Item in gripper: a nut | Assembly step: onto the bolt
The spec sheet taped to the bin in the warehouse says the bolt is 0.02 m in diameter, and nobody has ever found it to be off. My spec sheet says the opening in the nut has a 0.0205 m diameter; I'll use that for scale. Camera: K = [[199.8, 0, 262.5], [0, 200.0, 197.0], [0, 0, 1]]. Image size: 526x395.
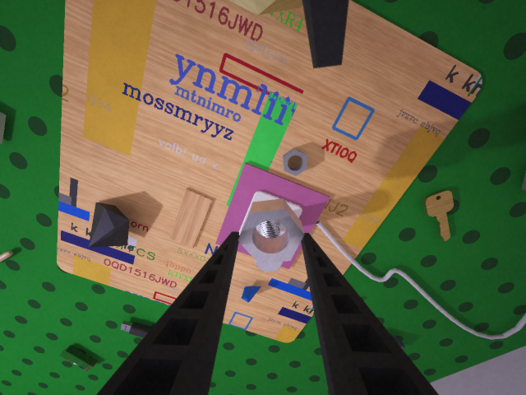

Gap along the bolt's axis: 3 mm
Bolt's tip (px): [269, 262]
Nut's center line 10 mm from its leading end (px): [270, 231]
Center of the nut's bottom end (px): [271, 223]

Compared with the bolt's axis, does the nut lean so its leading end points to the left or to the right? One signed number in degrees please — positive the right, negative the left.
+1.4
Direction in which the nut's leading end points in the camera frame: [0.06, -0.32, 0.94]

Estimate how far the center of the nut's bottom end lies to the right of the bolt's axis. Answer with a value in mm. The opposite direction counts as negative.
+1

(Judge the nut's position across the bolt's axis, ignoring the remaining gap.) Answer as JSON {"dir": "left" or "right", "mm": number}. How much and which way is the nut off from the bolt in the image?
{"dir": "right", "mm": 1}

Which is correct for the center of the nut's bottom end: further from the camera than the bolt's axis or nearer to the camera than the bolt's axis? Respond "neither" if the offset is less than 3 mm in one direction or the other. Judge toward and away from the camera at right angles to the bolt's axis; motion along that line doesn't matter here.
Nearer

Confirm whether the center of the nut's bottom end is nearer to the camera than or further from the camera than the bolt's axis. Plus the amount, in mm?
33 mm nearer
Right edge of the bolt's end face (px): [281, 262]

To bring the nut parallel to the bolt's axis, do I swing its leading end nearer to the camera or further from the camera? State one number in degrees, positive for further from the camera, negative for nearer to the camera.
-2.9

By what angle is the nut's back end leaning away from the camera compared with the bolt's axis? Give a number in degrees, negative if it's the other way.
-2.9
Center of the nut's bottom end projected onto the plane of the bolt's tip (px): [271, 221]
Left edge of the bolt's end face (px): [256, 261]
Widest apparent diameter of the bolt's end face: 26 px
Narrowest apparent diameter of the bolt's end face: 21 px
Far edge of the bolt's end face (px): [268, 272]
